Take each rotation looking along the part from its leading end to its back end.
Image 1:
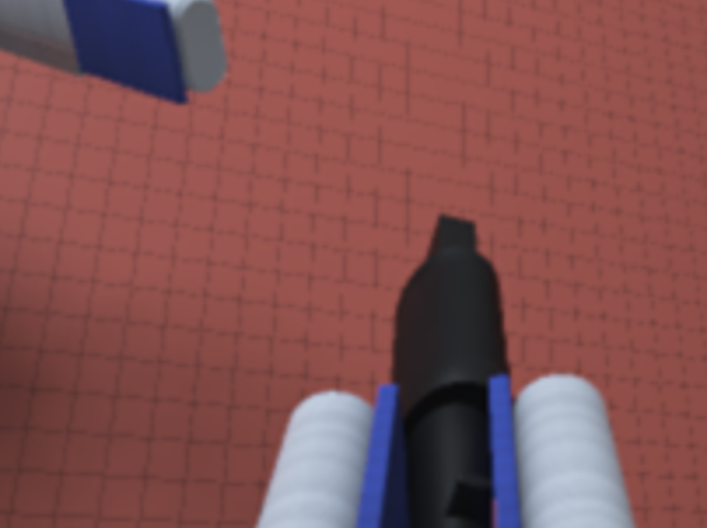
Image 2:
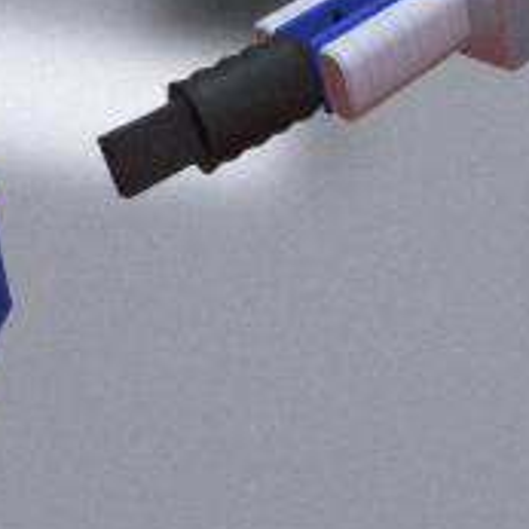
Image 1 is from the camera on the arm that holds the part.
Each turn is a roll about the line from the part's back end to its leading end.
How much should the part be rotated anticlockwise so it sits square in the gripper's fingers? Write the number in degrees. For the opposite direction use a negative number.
-21
